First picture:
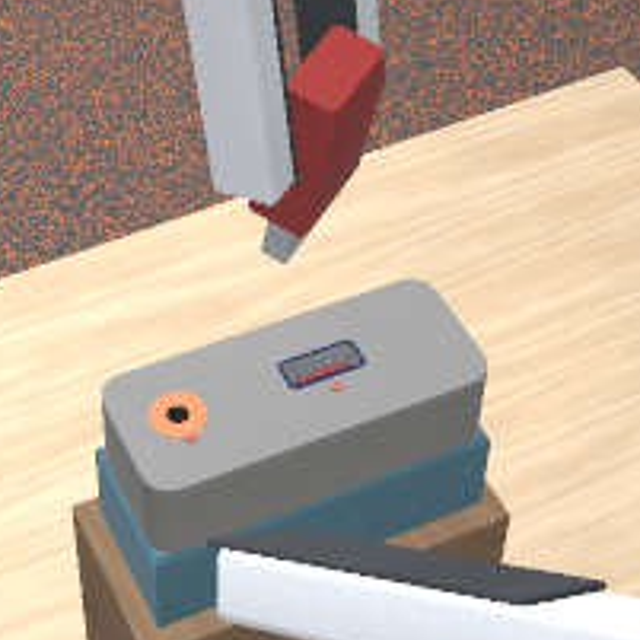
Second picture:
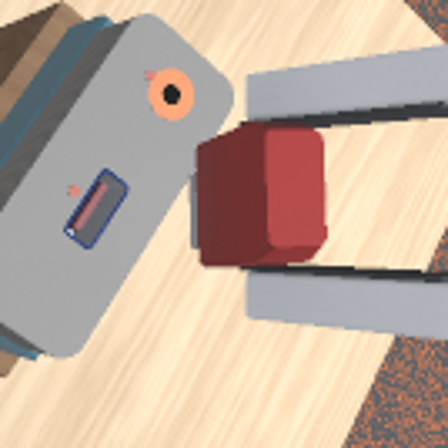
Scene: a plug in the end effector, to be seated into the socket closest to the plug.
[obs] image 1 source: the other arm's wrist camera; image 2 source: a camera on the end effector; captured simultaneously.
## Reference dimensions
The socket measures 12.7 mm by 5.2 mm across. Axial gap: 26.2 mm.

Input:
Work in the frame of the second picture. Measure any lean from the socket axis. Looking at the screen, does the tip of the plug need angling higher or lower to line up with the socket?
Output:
Higher
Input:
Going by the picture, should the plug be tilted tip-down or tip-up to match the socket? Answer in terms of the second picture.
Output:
tip-up
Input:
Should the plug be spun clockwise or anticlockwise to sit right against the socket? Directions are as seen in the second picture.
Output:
clockwise
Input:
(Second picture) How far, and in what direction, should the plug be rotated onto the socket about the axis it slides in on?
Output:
35 degrees clockwise
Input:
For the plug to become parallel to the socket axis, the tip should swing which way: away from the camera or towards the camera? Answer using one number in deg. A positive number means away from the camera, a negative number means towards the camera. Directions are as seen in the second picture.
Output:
-11
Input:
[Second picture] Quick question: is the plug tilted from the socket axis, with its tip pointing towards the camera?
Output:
no
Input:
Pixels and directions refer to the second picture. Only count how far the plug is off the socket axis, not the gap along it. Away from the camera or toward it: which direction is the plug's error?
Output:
Away from the camera.
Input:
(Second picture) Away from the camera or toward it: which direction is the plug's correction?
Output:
Toward the camera.
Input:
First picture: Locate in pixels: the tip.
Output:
(291, 233)
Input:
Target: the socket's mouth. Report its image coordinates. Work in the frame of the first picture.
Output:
(321, 364)
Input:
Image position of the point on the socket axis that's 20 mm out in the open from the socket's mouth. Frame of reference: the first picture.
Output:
(326, 279)
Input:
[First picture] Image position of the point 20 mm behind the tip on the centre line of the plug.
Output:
(313, 152)
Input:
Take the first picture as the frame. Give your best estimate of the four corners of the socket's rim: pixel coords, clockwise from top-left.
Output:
(280, 365), (348, 341), (363, 363), (294, 387)
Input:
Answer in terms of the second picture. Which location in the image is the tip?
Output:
(202, 211)
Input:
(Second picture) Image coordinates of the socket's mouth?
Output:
(97, 209)
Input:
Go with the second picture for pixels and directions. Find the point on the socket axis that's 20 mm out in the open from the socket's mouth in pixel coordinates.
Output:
(147, 208)
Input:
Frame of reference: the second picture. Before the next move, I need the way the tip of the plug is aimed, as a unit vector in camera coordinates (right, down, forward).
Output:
[-0.38, 0.07, 0.92]
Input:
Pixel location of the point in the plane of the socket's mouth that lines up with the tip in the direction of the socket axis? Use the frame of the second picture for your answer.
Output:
(131, 211)
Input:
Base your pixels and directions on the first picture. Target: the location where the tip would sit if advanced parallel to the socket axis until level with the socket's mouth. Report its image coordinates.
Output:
(287, 347)
